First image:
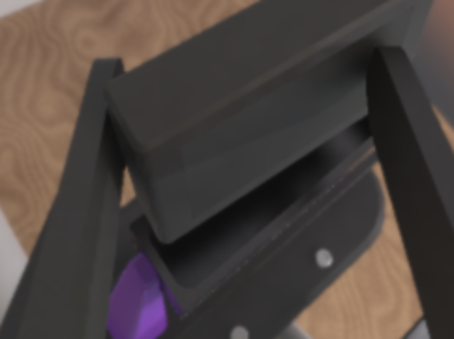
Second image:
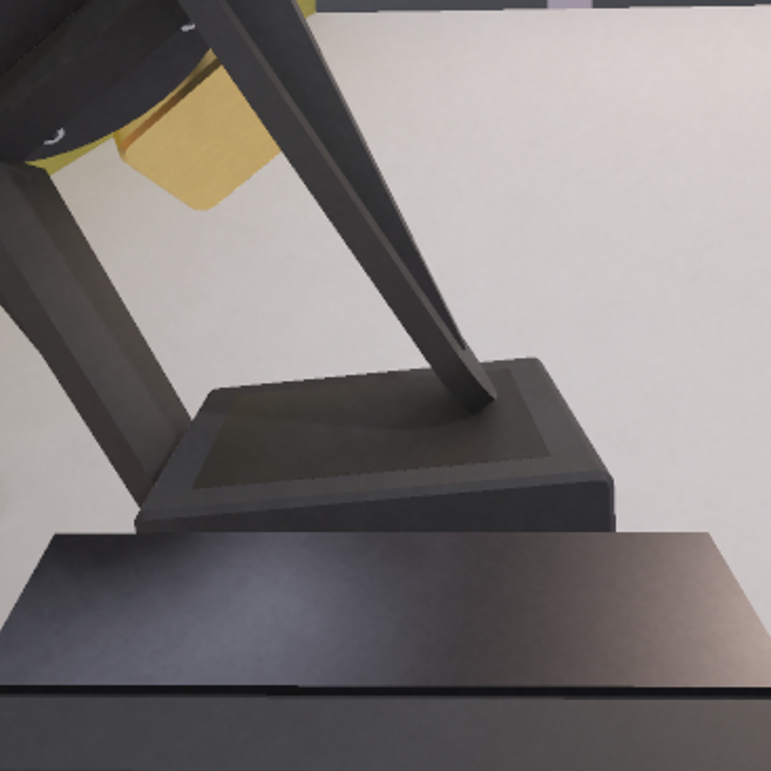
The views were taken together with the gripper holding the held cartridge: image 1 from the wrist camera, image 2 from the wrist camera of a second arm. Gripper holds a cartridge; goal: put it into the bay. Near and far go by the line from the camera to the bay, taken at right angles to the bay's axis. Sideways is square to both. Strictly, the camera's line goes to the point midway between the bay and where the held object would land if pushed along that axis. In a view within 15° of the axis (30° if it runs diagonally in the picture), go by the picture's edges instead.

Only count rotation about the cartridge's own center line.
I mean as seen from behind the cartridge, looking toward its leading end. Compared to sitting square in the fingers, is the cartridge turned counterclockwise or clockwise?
counterclockwise

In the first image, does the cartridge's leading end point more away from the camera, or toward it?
away

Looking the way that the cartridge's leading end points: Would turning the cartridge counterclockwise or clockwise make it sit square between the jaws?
clockwise

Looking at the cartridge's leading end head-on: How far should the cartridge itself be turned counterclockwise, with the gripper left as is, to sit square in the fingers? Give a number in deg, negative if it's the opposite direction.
30
